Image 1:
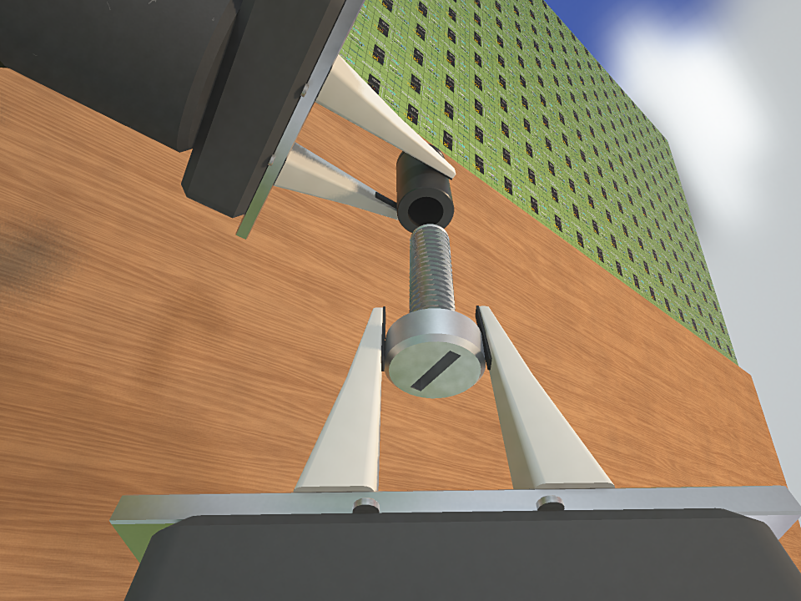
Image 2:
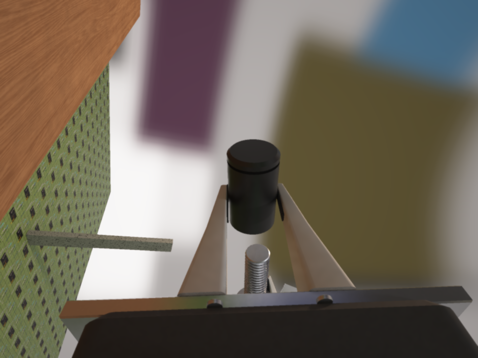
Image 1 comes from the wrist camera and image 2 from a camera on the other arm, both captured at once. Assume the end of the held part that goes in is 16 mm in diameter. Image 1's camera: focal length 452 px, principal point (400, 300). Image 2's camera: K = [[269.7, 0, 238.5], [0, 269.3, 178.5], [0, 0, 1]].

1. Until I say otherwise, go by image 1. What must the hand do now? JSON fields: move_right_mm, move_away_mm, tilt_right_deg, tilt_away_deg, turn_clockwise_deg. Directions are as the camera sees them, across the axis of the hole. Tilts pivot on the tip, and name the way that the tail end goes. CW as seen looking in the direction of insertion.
{"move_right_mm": -0.5, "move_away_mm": 4.7, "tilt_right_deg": 2, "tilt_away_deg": 1, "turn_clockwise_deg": 0}
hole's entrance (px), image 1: (425, 212)
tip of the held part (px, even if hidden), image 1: (429, 239)
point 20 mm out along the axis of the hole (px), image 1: (428, 238)
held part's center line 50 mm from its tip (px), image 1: (433, 330)
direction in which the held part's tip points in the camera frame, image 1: [0.02, -0.69, 0.73]
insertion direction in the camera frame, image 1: [-0.02, -0.69, 0.72]
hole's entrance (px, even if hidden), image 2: (251, 218)
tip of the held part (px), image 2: (257, 252)
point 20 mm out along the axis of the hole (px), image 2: (251, 241)
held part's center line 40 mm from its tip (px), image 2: (255, 291)
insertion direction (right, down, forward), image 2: [-0.01, -0.81, -0.58]
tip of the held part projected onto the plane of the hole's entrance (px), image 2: (259, 221)
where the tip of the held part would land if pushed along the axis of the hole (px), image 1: (425, 203)
